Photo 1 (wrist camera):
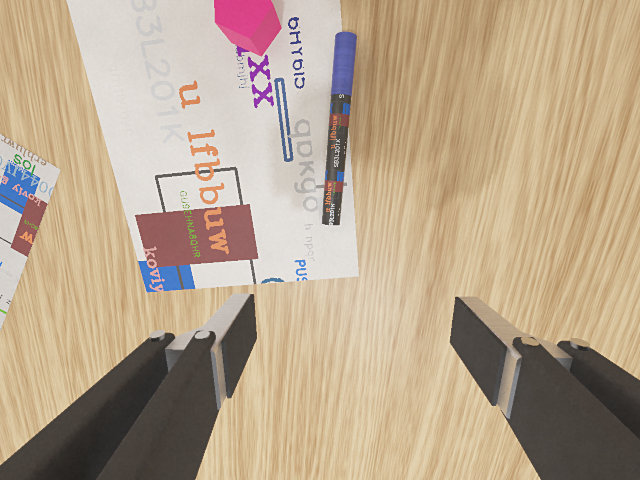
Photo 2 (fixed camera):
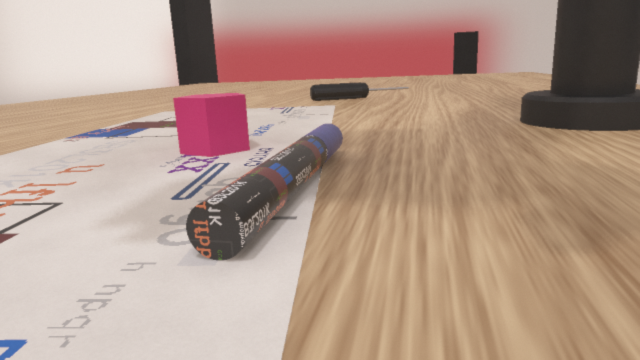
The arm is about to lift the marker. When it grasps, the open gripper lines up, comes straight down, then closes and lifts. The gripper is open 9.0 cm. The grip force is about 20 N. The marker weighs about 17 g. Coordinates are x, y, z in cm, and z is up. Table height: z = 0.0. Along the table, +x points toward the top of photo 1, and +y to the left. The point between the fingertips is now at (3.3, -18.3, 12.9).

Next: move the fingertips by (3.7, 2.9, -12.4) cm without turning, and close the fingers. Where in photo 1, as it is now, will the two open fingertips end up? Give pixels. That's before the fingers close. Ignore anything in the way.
(257, 203) and (362, 203)

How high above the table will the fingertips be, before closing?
0.5 cm

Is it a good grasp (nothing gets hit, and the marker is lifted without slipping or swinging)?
Yes.
